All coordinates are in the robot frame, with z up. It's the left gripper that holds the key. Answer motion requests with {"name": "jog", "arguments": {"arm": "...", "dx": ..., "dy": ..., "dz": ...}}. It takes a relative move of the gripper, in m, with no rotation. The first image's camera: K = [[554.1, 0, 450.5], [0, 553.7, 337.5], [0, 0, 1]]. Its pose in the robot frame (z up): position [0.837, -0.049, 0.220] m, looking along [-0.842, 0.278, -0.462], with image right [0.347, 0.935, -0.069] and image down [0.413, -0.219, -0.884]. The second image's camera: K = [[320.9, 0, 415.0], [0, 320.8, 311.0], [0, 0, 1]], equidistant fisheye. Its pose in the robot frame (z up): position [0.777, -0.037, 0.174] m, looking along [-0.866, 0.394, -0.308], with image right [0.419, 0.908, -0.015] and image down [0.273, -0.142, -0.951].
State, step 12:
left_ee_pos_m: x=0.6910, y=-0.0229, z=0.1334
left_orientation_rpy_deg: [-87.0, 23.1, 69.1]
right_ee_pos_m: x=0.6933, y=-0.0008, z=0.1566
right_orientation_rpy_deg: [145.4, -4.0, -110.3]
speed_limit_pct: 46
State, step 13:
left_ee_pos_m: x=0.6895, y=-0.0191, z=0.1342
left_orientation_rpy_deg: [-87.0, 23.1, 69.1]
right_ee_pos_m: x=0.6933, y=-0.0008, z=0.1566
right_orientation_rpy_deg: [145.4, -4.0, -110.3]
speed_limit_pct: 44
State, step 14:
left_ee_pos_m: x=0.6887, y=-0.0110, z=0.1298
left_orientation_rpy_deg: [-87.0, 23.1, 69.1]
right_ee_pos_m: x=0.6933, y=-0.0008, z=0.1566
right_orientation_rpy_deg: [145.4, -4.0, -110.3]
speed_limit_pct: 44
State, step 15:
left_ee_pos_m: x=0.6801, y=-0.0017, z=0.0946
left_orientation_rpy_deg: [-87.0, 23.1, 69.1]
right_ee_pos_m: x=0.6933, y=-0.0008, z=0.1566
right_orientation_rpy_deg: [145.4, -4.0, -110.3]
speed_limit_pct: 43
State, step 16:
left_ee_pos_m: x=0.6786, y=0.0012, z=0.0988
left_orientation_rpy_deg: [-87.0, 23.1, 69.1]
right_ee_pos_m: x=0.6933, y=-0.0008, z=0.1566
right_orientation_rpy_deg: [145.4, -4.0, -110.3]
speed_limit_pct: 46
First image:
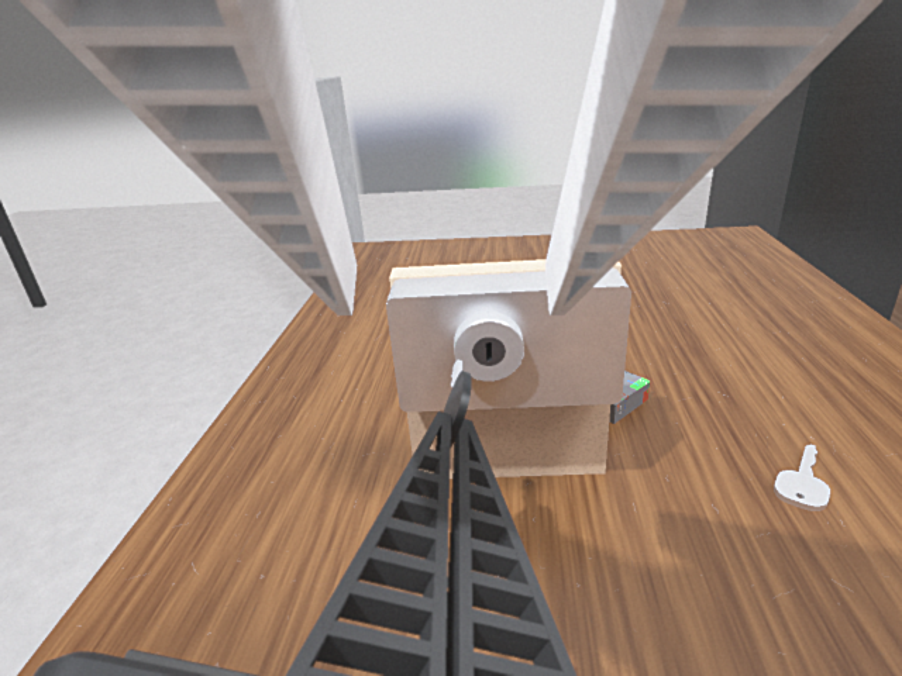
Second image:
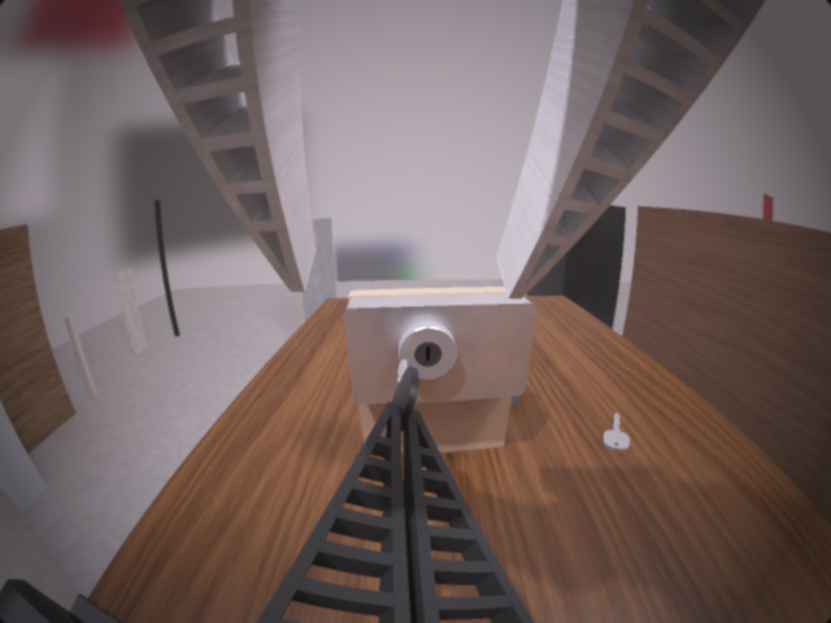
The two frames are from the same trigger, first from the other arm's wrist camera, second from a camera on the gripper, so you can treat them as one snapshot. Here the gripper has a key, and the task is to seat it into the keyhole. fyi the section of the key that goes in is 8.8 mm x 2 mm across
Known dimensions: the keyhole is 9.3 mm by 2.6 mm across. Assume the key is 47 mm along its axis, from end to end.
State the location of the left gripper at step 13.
x=0.6895, y=-0.0191, z=0.1342
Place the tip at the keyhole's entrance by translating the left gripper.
{"name": "jog", "arguments": {"arm": "left", "dx": -0.0041, "dy": 0.0169, "dz": 0.0001}}
